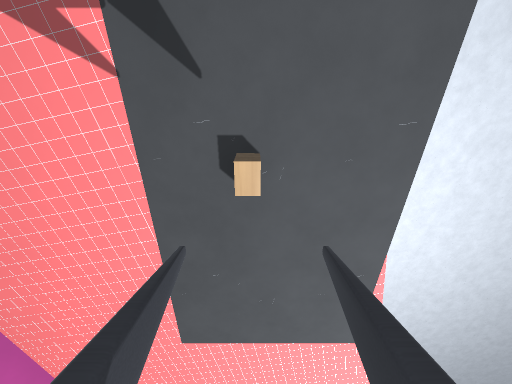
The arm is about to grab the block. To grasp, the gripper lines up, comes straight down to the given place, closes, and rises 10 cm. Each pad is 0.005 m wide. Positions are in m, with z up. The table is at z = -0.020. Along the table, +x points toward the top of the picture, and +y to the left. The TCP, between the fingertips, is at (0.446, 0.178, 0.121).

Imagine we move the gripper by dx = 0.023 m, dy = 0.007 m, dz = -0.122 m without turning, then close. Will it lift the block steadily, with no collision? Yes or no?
No
